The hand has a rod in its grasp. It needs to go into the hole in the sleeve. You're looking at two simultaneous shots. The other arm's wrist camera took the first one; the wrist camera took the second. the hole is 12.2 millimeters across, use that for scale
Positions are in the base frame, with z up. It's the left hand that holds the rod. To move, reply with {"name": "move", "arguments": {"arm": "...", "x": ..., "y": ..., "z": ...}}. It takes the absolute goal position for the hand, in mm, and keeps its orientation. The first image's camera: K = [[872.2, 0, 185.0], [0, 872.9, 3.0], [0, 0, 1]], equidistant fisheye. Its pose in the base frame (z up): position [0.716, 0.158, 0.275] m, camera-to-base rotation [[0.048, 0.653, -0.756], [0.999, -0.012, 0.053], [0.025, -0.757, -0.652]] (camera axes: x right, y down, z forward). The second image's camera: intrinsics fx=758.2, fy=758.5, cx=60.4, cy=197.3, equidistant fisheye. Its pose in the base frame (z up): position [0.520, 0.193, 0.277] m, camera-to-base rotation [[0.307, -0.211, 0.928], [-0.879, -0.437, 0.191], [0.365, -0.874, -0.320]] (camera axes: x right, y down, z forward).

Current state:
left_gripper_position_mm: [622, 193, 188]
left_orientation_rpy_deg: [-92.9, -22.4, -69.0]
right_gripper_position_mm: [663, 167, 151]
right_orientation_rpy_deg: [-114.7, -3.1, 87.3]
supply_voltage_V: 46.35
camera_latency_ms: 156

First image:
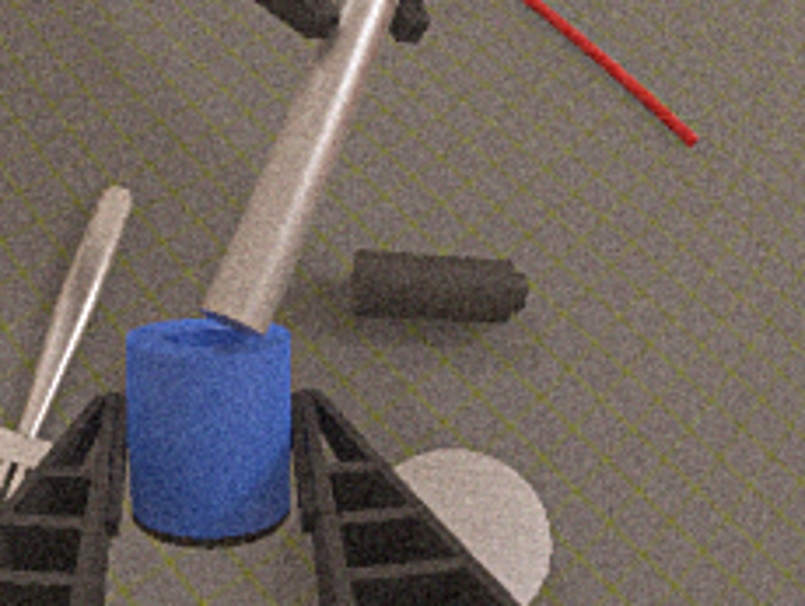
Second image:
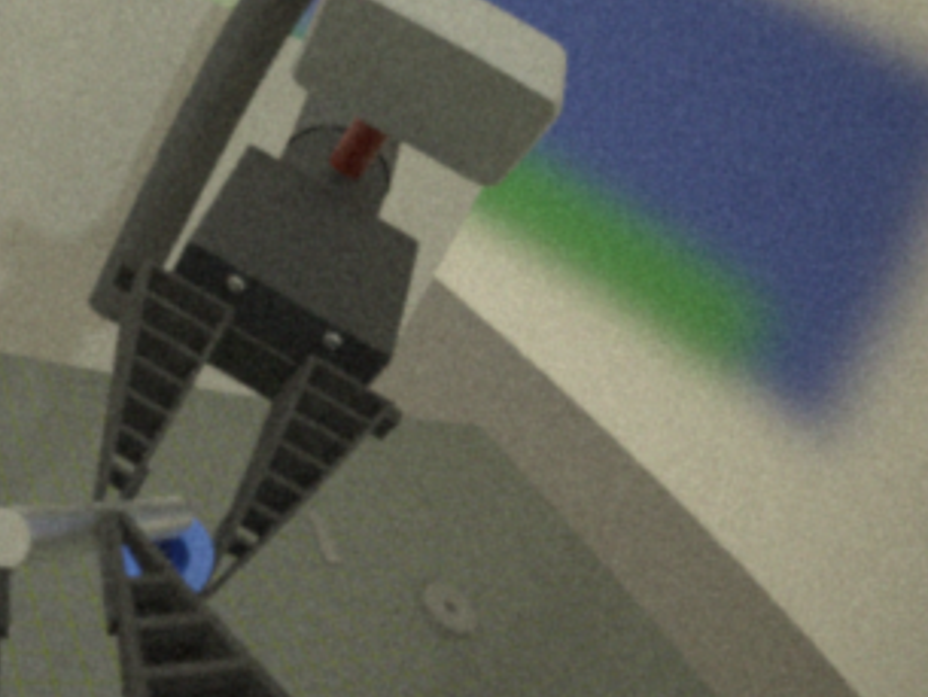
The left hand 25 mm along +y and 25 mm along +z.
{"name": "move", "arguments": {"arm": "left", "x": 622, "y": 218, "z": 213}}
